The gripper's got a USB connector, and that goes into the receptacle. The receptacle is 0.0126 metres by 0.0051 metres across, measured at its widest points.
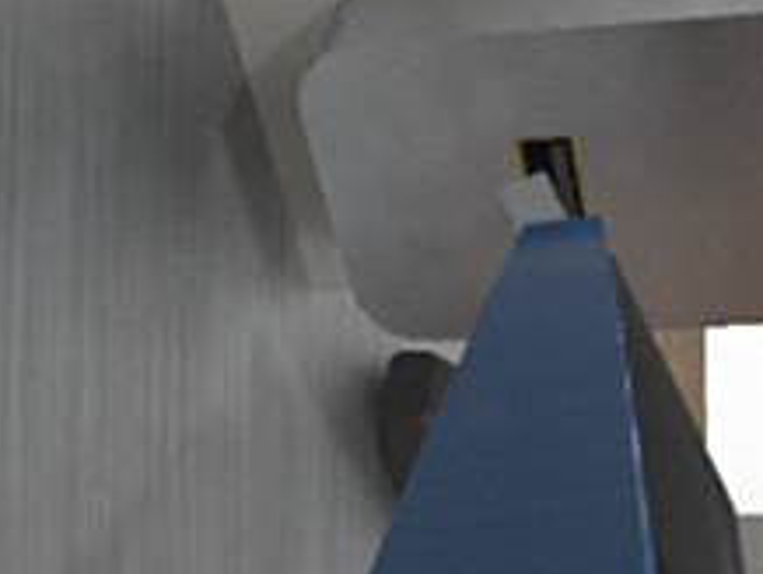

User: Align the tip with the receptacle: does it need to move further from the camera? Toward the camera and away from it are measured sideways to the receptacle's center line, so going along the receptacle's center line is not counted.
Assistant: yes
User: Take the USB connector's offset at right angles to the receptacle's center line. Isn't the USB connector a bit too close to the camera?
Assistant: Yes
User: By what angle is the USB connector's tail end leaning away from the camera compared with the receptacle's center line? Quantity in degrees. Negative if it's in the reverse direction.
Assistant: 4
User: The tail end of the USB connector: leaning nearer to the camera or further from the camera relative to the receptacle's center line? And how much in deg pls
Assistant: further, 4°
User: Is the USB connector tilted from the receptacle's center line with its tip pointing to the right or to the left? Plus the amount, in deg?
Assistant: left, 26°
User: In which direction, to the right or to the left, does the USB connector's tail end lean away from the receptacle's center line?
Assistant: right
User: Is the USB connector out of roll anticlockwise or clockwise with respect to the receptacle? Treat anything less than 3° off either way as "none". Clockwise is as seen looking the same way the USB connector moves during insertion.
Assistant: none
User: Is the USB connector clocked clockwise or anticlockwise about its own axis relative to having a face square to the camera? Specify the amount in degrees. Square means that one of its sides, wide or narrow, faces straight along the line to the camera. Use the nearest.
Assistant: clockwise, 7°
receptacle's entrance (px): (554, 193)
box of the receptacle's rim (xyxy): [517, 135, 590, 249]
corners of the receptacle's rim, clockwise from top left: (517, 139), (570, 135), (590, 246), (539, 249)
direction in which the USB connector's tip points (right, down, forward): [-0.32, -0.72, 0.61]
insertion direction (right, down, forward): [0.11, -0.65, 0.75]
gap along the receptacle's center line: 11 mm
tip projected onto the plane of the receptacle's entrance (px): (547, 159)
